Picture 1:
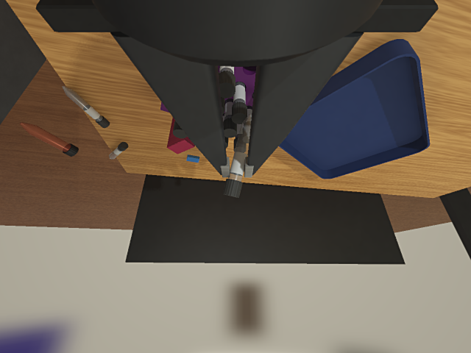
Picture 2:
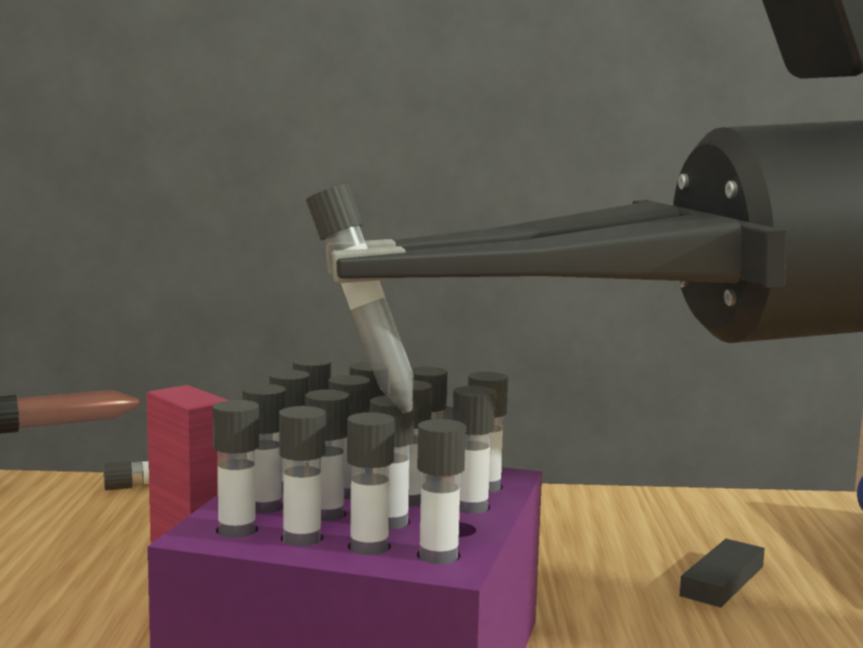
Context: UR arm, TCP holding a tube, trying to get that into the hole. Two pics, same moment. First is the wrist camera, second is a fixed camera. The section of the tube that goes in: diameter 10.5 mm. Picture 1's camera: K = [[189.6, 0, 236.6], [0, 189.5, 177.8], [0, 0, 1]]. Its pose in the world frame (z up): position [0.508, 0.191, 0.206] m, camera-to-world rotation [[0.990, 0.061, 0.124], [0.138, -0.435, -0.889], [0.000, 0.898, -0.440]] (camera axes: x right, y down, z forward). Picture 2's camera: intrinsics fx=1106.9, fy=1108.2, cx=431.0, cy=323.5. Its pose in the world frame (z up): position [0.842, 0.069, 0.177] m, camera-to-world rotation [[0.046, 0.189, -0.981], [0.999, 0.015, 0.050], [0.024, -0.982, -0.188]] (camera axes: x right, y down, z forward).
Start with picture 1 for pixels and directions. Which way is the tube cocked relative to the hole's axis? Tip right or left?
Right

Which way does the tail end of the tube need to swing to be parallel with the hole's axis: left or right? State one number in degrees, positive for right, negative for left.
+15

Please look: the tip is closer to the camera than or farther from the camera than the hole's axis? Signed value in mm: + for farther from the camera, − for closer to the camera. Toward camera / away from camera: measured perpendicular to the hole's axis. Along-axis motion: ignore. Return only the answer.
+15

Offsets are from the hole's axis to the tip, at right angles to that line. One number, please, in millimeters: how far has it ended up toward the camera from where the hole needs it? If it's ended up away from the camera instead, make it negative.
-15 mm

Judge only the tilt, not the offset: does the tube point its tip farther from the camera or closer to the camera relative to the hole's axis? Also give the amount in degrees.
Closer, 18°

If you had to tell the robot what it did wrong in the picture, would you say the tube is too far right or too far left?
I'd say it's too far left.

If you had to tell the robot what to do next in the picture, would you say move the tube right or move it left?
I'd say move it right.
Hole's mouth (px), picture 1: (250, 68)
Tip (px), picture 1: (250, 115)
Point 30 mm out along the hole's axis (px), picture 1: (251, 93)
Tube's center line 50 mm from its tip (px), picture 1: (235, 174)
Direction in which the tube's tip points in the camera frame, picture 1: [0.23, -0.97, 0.11]
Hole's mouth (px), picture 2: (455, 529)
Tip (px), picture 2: (407, 411)
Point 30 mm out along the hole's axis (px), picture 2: (458, 431)
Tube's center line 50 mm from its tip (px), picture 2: (347, 248)
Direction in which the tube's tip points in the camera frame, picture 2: [0.34, 0.94, 0.01]
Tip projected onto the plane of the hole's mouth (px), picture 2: (405, 531)
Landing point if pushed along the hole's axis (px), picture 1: (249, 84)
